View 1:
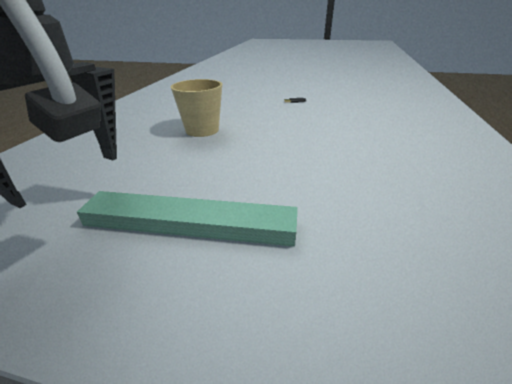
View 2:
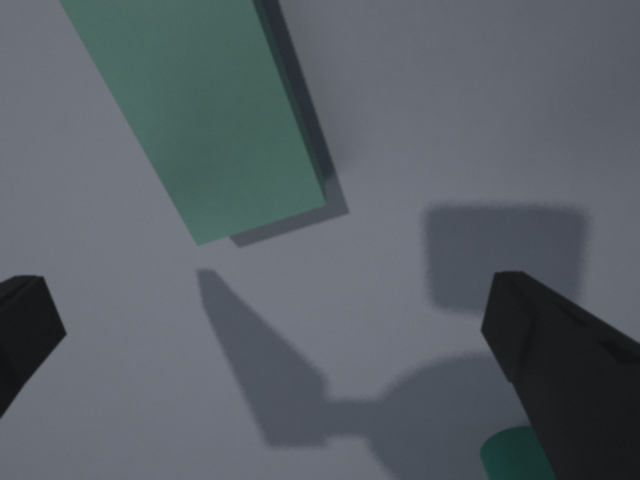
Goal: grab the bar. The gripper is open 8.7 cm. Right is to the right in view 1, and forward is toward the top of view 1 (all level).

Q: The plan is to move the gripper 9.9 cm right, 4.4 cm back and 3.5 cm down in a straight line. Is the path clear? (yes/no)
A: no
